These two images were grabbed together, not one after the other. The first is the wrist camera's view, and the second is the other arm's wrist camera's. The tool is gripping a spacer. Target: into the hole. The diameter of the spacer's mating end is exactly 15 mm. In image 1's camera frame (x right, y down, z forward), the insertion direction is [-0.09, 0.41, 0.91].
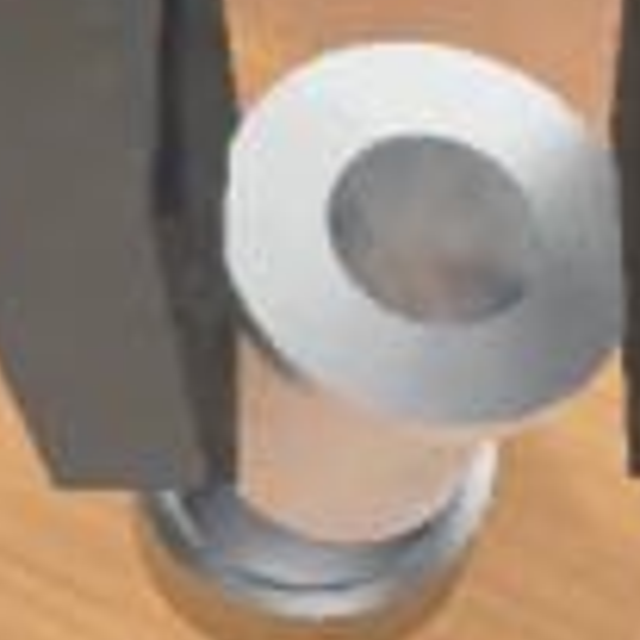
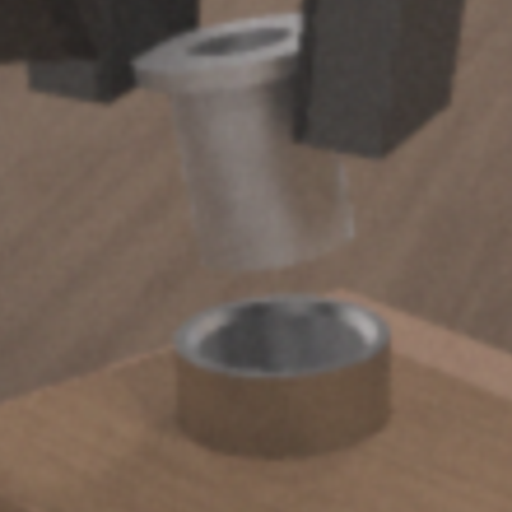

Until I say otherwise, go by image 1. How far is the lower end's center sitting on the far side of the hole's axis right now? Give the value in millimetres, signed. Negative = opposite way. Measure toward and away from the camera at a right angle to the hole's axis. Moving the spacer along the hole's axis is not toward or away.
-1.7
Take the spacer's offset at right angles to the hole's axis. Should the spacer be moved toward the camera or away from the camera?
away from the camera
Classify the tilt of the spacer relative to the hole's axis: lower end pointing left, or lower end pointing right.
left
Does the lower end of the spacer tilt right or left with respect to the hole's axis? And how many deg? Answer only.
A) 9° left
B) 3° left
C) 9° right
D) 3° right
A
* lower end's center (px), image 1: (339, 412)
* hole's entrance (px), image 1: (312, 445)
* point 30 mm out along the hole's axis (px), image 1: (346, 174)
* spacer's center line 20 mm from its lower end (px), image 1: (434, 229)
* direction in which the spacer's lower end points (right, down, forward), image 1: [-0.24, 0.40, 0.88]
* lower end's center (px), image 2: (277, 244)
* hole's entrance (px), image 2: (282, 334)
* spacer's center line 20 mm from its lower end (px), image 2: (239, 42)
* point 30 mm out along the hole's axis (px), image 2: (272, 31)
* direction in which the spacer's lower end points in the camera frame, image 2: [0.16, 0.96, 0.21]
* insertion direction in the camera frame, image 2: [0.01, 0.97, 0.26]
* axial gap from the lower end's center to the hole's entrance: 8.4 mm
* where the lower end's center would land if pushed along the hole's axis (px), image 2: (280, 326)
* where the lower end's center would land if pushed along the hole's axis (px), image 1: (330, 475)
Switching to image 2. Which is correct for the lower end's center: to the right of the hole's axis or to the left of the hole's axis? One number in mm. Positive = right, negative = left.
-0.2
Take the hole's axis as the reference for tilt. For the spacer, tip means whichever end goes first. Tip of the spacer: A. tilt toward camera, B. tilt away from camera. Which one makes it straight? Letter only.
B
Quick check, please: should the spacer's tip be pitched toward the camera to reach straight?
No
